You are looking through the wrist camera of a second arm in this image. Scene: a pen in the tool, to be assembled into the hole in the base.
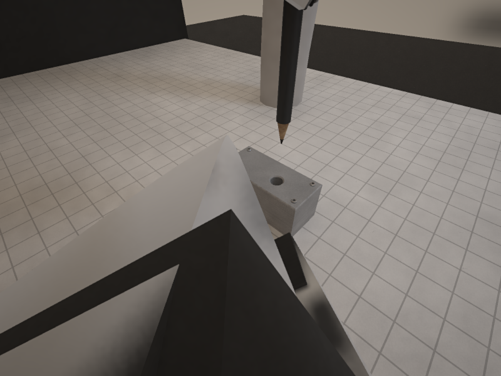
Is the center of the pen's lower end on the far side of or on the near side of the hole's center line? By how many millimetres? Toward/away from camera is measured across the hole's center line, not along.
far side, 3 mm
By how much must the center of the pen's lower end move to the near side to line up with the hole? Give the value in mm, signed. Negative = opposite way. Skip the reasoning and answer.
3
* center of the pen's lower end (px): [281, 143]
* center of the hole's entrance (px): [276, 180]
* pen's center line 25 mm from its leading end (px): [284, 108]
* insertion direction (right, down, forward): [0.02, 0.70, 0.71]
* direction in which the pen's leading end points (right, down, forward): [0.02, 0.70, 0.71]
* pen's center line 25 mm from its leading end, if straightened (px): [284, 108]
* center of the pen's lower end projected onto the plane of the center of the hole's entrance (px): [278, 178]
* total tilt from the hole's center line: 0 degrees
